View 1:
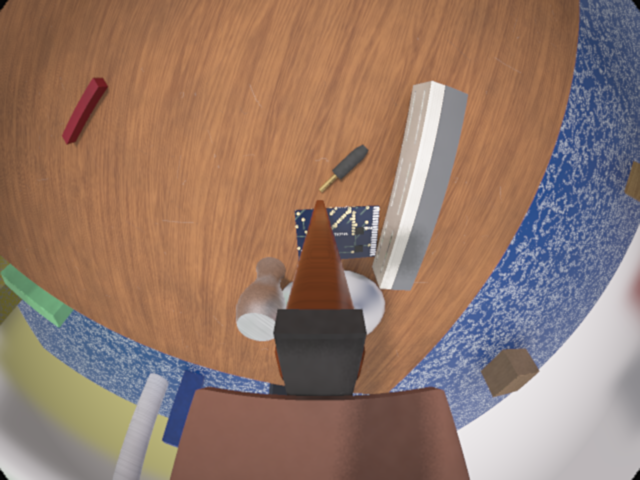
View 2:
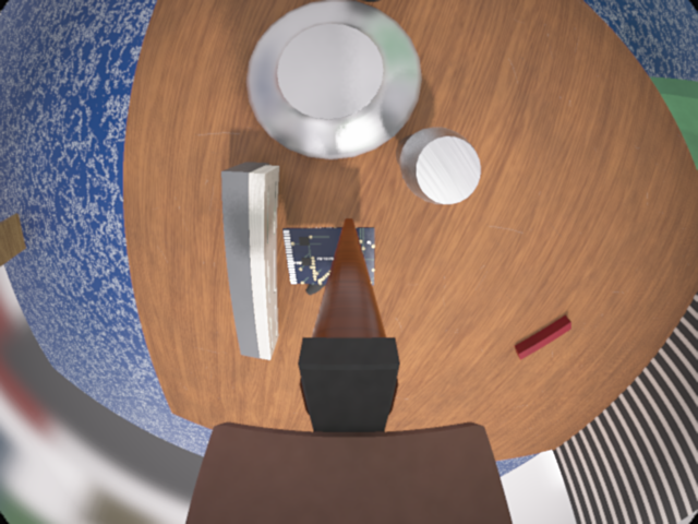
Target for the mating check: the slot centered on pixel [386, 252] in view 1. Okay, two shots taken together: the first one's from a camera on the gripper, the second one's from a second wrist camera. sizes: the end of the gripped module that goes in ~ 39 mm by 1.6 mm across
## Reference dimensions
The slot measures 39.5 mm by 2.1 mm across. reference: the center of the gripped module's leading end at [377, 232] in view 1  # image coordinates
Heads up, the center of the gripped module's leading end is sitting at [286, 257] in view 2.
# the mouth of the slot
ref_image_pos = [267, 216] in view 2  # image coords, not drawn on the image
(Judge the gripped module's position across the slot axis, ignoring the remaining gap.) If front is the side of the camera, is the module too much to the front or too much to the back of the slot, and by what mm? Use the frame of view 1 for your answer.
Too much to the front, 20 mm.
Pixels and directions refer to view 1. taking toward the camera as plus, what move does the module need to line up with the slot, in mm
-20 mm
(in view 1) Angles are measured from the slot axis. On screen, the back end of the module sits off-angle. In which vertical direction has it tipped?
Down
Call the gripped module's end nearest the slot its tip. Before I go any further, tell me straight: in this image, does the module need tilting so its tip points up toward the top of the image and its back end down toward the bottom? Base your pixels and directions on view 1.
No
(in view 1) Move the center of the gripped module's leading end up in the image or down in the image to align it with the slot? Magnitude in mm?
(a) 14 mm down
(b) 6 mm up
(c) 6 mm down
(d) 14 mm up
a
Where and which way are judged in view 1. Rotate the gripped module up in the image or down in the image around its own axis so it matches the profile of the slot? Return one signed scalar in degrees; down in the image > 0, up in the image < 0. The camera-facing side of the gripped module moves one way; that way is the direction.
0
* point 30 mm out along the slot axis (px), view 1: [350, 249]
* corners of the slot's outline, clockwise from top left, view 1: [393, 229], [393, 230], [380, 273], [380, 272]
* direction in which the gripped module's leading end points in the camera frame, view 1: [1.00, -0.07, 0.06]
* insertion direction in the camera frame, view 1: [0.99, 0.10, 0.09]
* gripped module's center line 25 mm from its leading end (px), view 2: [325, 257]
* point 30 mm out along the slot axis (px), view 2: [312, 221]
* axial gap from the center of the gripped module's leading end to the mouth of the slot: 16 mm
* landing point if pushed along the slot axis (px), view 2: [262, 253]
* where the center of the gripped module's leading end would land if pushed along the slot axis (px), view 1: [398, 234]
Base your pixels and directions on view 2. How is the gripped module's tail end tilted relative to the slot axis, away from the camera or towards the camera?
towards
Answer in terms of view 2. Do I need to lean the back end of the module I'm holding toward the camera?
No.
